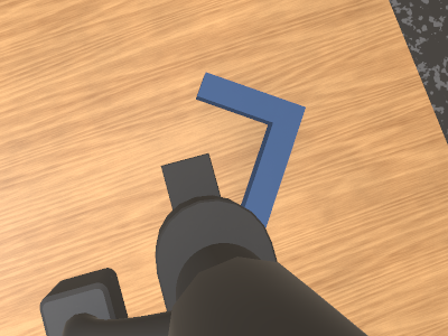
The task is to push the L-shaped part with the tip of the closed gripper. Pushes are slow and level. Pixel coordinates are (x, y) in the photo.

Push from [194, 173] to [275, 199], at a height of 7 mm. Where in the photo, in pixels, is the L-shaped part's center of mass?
[257, 141]

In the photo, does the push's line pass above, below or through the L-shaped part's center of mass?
Below it

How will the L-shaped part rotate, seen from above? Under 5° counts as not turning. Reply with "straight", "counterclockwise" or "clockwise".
counterclockwise
